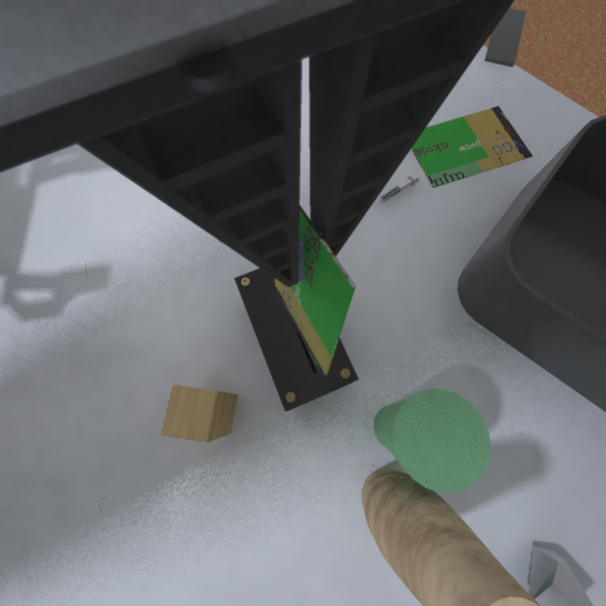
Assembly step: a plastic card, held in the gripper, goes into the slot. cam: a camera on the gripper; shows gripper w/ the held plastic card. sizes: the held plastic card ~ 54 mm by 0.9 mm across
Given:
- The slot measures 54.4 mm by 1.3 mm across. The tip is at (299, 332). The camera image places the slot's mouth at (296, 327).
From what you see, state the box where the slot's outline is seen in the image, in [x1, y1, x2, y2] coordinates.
[277, 286, 315, 371]
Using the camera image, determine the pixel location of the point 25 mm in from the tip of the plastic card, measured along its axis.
(300, 310)
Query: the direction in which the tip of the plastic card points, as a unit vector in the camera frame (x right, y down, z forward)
[-0.03, 0.47, 0.88]
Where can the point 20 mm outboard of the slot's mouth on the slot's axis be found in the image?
(294, 318)
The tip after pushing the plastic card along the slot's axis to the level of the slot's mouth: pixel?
(299, 337)
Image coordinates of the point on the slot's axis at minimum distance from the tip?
(295, 321)
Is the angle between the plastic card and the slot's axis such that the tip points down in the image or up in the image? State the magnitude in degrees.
11° down
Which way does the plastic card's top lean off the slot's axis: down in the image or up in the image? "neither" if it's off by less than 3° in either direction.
Up
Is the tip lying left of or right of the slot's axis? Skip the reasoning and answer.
Right
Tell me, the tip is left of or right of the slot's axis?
Right
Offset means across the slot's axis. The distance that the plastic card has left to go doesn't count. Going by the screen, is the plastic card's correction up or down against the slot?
The correction is up on the screen.
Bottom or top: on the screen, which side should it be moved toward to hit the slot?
top
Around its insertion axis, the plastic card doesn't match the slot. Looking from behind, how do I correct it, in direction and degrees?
Clockwise by 5°
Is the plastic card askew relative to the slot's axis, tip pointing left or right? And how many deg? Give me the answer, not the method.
2° left
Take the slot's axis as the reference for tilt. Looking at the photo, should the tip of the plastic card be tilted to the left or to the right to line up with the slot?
To the right.
